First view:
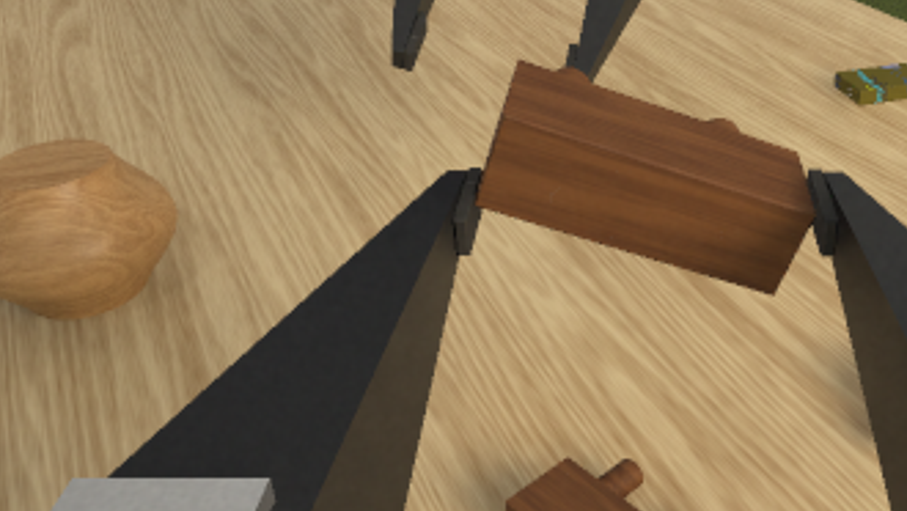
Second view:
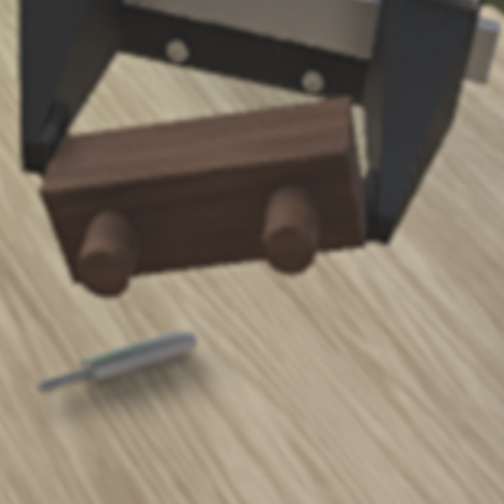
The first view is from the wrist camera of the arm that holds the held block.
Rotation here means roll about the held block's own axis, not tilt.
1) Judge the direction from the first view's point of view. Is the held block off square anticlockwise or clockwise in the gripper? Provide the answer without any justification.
clockwise

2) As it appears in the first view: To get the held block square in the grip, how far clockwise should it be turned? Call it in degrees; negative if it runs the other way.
-20

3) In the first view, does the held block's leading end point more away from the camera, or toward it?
away
